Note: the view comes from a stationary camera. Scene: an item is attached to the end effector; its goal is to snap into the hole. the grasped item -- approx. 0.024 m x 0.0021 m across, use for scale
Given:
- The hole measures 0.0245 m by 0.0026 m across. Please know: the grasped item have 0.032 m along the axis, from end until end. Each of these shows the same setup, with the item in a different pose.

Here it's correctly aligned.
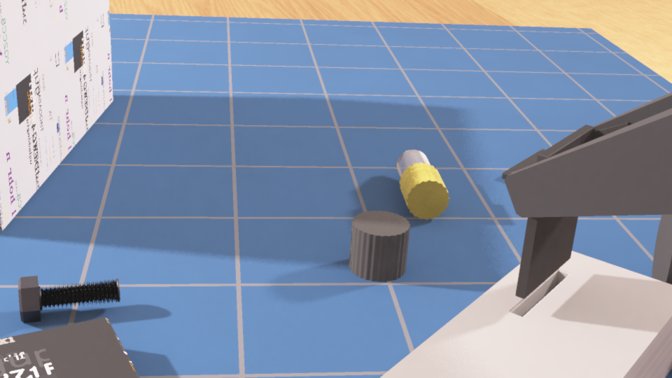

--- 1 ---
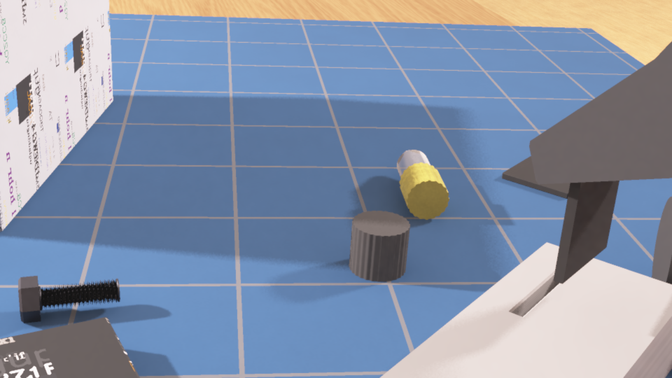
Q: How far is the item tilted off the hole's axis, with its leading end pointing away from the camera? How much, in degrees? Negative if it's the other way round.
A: -2
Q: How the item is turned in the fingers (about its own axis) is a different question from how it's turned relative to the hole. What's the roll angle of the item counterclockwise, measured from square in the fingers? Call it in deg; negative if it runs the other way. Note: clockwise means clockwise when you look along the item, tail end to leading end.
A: 26
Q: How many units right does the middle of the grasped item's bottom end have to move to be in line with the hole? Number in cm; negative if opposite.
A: -0.7
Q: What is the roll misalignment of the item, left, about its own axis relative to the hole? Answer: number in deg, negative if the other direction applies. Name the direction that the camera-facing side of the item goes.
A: 0

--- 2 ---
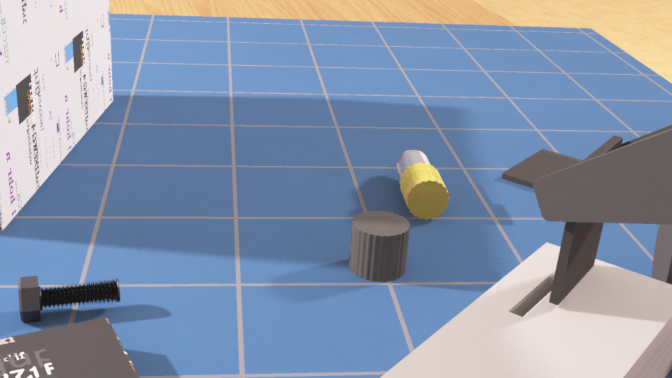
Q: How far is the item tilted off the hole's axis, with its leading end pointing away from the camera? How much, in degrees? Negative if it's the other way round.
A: -1
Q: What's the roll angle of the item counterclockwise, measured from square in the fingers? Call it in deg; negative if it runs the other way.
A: 12
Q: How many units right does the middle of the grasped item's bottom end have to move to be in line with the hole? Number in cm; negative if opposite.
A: -0.6
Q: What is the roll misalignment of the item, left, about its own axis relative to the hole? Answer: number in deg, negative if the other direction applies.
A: -3

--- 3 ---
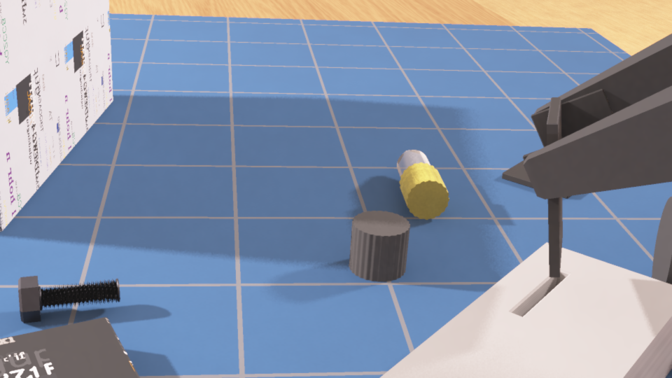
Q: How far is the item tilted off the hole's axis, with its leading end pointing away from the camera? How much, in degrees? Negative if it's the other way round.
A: -4
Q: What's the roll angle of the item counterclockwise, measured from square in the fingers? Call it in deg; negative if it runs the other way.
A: 0
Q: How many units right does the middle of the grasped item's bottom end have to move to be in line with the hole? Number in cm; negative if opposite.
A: -0.2
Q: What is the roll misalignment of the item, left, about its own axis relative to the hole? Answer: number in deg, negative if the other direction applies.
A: -22

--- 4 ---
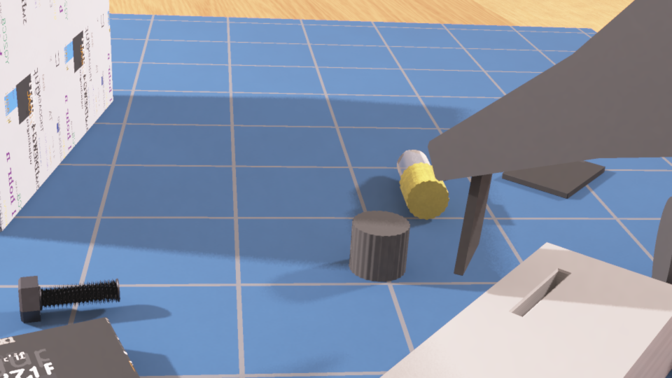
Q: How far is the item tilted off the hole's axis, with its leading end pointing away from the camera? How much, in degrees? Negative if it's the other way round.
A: -8
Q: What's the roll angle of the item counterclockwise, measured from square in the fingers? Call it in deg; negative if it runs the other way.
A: 29
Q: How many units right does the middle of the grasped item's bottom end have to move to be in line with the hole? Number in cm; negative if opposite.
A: 1.7
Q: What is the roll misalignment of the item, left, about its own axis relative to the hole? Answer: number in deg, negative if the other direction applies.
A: -19

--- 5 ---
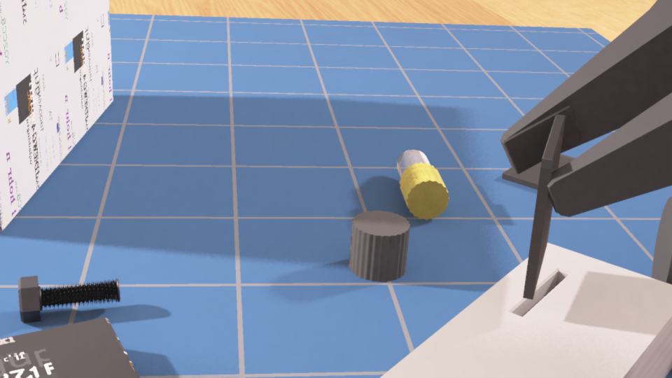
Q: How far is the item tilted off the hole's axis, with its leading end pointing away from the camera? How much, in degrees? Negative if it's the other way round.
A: 3
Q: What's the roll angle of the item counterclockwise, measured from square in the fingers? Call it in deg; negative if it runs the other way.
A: -31
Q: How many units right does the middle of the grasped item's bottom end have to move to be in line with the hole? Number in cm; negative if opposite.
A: 0.2
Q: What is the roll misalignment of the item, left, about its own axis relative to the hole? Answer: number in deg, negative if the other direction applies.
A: -18

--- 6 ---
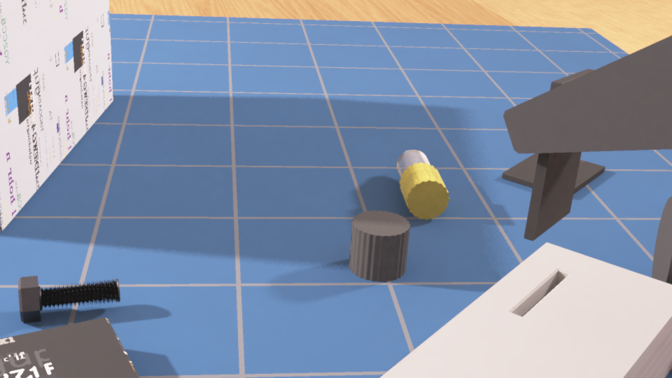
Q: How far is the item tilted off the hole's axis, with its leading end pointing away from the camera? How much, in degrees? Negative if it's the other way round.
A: -7
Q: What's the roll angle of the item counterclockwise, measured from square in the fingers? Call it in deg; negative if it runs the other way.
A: 13
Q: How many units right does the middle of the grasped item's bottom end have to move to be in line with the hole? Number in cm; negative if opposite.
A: 0.1
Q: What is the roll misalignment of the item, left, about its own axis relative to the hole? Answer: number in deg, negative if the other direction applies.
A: -5

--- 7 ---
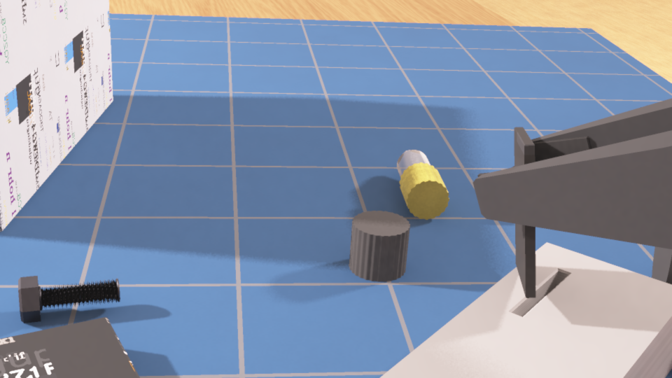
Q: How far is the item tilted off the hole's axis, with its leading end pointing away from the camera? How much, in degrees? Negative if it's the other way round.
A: -10
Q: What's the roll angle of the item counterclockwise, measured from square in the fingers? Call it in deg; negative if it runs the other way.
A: 32
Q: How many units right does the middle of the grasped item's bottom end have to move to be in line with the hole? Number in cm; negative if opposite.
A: 0.4
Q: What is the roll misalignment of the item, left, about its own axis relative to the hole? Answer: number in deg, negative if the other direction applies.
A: -30
